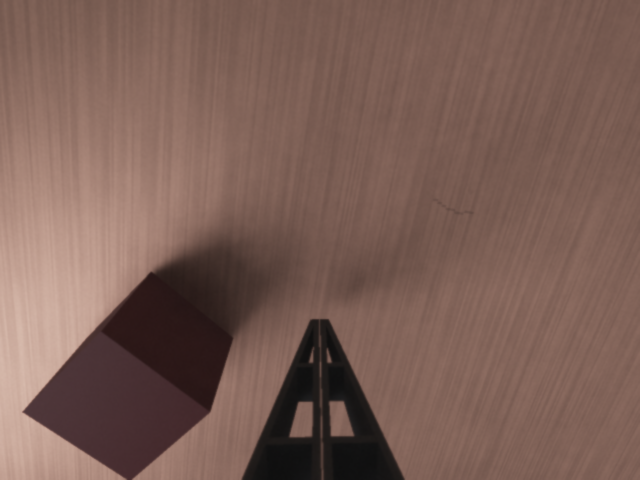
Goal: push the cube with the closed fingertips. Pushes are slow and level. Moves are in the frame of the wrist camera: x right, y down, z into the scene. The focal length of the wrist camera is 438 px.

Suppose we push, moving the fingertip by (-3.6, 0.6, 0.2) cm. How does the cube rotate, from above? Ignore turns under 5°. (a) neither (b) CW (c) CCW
b
